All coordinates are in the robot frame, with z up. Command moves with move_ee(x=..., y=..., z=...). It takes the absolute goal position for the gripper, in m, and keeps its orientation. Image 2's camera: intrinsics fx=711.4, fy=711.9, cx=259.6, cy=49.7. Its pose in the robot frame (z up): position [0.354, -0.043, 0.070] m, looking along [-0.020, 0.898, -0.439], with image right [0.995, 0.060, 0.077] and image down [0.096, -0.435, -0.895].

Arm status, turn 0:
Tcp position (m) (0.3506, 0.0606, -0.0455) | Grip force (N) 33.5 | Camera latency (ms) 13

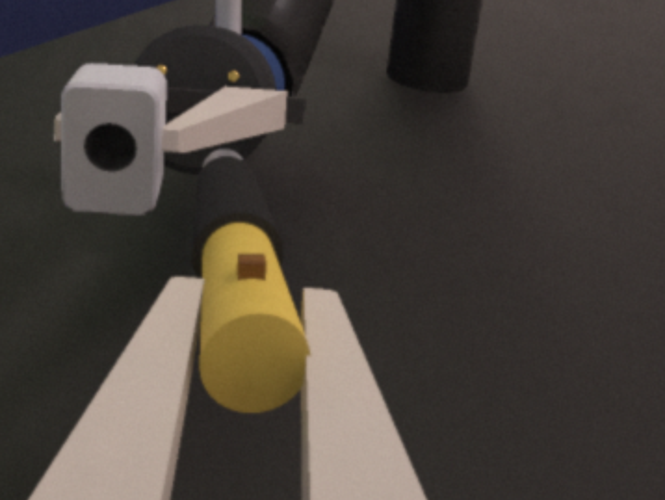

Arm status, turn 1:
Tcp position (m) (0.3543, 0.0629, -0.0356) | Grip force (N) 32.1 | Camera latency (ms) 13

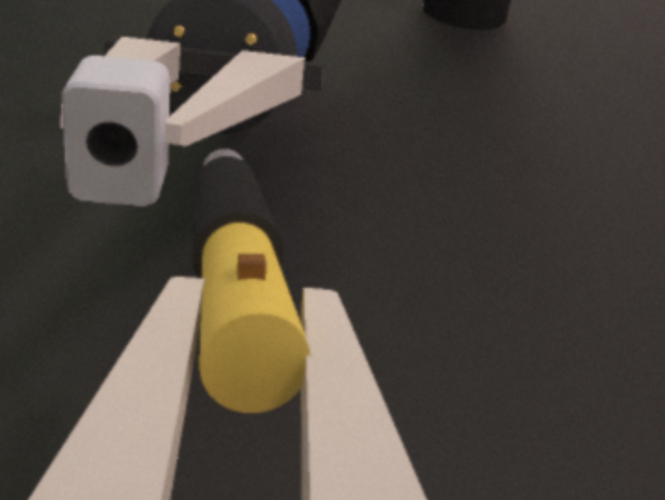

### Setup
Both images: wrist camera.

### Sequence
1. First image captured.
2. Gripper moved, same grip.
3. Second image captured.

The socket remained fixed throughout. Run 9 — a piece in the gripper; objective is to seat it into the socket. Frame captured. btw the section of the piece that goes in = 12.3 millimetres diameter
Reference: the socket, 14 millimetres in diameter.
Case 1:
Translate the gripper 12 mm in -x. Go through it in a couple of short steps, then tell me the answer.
Now at (0.3543, 0.0629, -0.0356)
Move by (-0.0120, 0.0000, 0.0000)
x: 0.3543 - 0.0120 = 0.3423
y: 0.0629 + 0.0000 = 0.0629
z: -0.0356 + 0.0000 = -0.0356
So: move_ee(x=0.3423, y=0.0629, z=-0.0356)

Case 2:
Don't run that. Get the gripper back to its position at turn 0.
move_ee(x=0.3506, y=0.0606, z=-0.0455)
